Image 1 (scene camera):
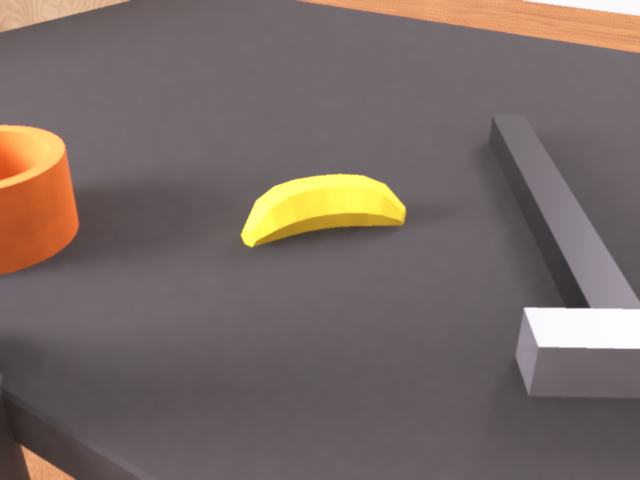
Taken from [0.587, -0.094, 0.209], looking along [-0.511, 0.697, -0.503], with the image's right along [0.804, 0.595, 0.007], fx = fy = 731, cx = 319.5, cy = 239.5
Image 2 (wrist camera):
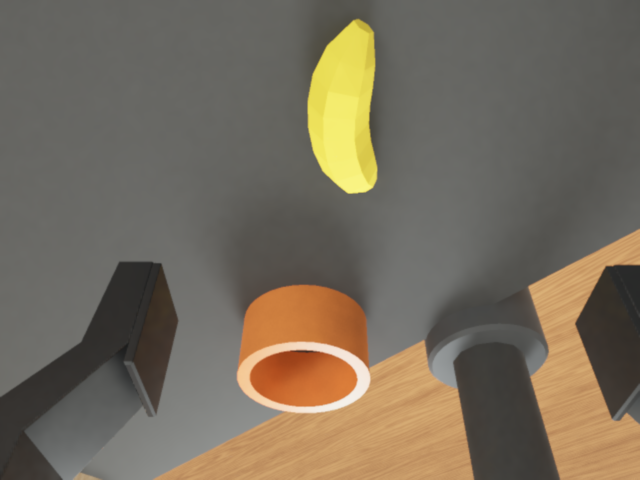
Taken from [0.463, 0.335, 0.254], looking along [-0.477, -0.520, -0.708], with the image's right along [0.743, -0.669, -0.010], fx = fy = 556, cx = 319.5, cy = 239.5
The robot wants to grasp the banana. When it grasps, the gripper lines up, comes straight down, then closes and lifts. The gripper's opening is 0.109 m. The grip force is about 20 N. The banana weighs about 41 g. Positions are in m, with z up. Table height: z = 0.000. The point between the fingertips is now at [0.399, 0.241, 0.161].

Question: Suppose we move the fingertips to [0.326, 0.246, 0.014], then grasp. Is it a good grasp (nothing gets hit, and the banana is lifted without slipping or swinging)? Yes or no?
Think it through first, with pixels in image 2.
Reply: Open fingertips: [134, 125] and [348, 126]
Their height above the table: 0.014 m
Way in: a finger hits the banana at [352, 139].
Answer: No
